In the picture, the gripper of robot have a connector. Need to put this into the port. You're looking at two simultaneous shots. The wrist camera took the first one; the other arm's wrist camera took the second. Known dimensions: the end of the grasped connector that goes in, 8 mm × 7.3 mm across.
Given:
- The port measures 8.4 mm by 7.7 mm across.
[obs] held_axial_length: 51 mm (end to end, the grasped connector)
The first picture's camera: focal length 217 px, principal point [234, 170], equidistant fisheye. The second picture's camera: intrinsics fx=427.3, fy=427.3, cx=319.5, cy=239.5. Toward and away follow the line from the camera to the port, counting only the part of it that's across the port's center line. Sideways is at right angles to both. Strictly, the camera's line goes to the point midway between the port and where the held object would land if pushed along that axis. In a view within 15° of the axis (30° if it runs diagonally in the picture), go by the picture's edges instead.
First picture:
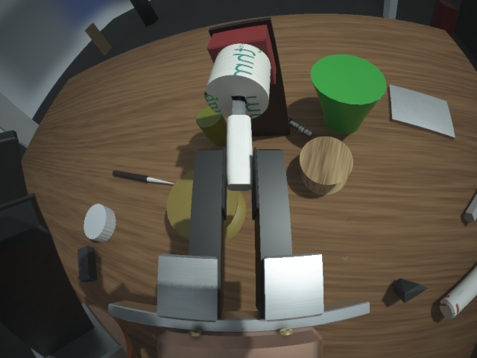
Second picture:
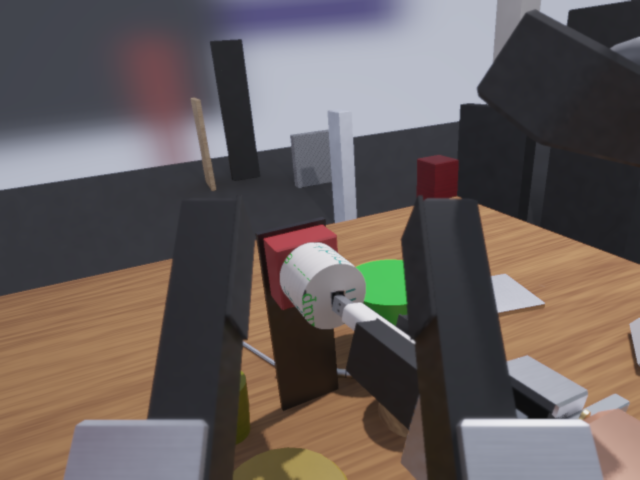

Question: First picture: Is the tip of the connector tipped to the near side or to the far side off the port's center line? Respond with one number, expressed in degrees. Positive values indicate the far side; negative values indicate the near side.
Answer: 1

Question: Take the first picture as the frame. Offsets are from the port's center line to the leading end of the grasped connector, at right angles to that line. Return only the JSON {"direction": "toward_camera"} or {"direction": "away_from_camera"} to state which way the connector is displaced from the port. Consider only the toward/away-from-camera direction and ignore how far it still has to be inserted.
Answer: {"direction": "away_from_camera"}

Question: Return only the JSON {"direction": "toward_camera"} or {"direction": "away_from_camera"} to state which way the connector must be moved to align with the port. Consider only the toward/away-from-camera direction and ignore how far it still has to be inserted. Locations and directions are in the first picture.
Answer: {"direction": "toward_camera"}

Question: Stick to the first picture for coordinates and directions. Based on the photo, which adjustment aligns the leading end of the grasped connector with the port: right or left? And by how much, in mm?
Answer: Right, 0.2 mm

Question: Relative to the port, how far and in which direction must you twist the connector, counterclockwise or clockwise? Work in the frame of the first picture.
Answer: Twist it 16° counterclockwise.

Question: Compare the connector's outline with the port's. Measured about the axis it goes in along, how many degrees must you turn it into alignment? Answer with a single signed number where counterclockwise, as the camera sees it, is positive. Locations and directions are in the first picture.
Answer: +16 degrees
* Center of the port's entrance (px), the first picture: [239, 100]
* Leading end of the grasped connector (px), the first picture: [238, 104]
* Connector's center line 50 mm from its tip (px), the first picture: [239, 184]
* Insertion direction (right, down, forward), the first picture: [0.14, -0.90, 0.42]
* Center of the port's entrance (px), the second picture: [338, 297]
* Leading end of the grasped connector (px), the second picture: [338, 302]
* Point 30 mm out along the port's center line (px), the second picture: [367, 325]
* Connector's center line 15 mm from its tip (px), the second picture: [355, 315]
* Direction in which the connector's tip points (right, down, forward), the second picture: [-0.54, -0.32, 0.78]
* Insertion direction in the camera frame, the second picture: [-0.42, -0.32, 0.85]
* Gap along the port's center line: 1.6 mm
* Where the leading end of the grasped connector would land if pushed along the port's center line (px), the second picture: [336, 300]
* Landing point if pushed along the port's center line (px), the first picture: [239, 102]
